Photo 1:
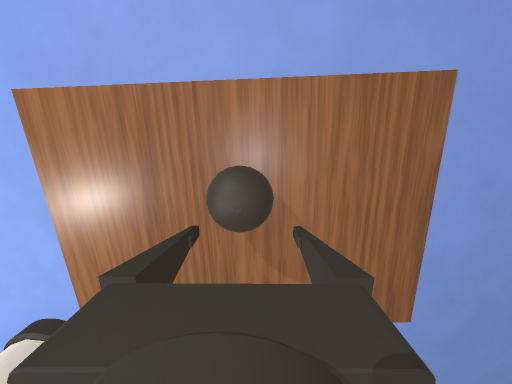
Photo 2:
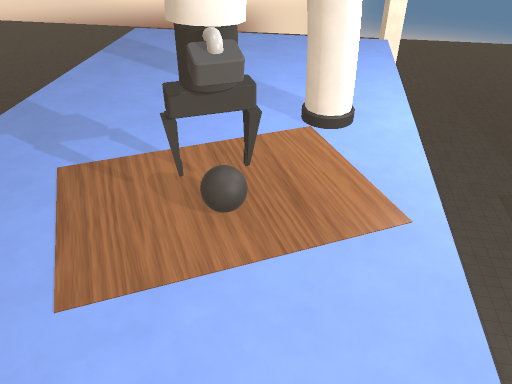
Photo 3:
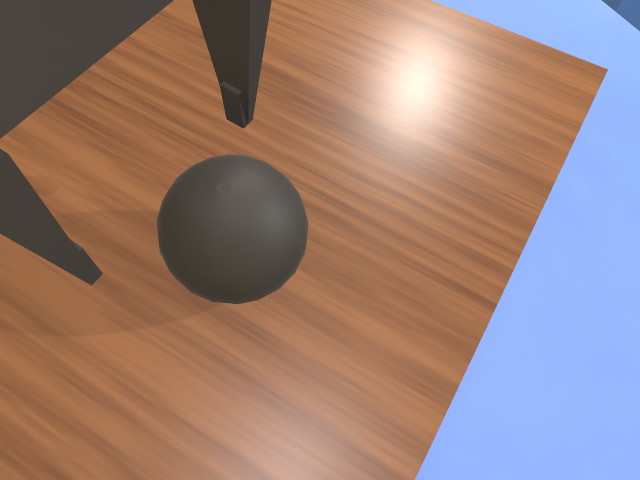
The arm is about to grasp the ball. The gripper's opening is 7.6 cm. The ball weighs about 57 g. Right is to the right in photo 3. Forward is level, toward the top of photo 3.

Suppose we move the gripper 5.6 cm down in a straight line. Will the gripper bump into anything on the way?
Yes
